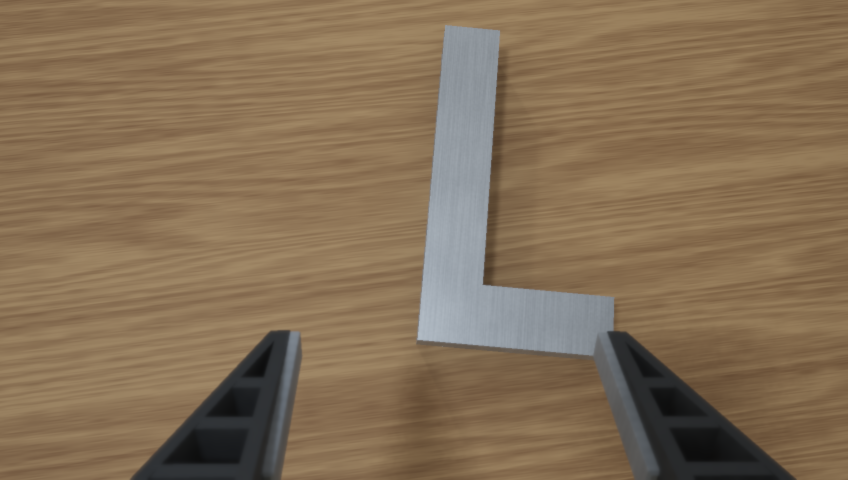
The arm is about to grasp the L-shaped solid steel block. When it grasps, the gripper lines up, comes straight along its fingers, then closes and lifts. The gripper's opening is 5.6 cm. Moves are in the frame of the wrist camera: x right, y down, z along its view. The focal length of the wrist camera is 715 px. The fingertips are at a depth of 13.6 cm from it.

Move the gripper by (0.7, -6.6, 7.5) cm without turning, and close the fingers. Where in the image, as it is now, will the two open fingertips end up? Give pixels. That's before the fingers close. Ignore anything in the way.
(370, 81) and (559, 84)

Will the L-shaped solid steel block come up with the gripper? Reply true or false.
false
